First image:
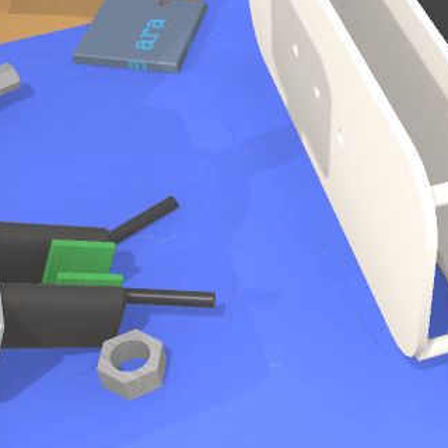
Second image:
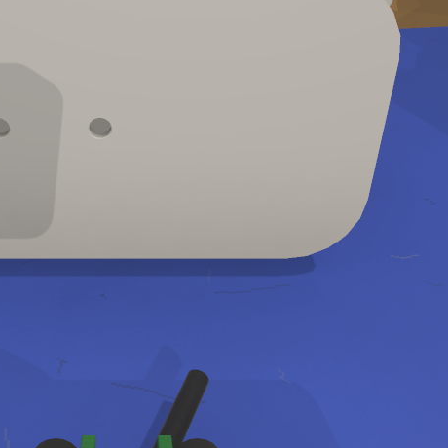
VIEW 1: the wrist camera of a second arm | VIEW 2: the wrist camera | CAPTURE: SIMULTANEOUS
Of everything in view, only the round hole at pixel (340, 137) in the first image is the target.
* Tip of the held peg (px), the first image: x=214, y=300
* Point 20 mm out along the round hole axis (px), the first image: x=272, y=151
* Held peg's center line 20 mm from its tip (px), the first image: x=143, y=296
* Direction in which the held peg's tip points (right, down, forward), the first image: [1.00, 0.05, 0.04]
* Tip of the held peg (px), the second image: x=198, y=378
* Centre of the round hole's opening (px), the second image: x=100, y=128
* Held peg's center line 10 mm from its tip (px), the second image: x=182, y=413
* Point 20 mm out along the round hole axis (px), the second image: x=97, y=173
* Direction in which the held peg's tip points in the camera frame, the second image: [0.37, -0.54, 0.76]
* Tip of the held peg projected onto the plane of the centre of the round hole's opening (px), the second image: x=184, y=247
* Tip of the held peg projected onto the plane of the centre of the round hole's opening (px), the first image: x=362, y=263
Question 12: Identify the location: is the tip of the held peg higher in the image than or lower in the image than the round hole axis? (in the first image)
Lower
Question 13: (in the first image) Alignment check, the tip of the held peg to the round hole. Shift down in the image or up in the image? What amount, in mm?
Up, 37.4 mm
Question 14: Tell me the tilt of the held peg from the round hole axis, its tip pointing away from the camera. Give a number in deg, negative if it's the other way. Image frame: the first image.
-15
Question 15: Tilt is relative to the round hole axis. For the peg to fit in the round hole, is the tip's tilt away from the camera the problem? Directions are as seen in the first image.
No
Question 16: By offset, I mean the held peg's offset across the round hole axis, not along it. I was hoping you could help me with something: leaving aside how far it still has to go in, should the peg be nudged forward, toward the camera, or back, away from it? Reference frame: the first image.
forward
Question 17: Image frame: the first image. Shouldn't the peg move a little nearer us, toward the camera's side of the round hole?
Yes
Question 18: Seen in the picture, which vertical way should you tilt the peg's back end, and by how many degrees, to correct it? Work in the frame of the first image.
Down, 16°
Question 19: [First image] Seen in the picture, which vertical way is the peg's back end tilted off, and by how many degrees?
Up, 16°
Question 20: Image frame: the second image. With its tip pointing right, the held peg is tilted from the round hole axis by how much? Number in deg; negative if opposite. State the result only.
22
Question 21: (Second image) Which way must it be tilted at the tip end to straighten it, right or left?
left
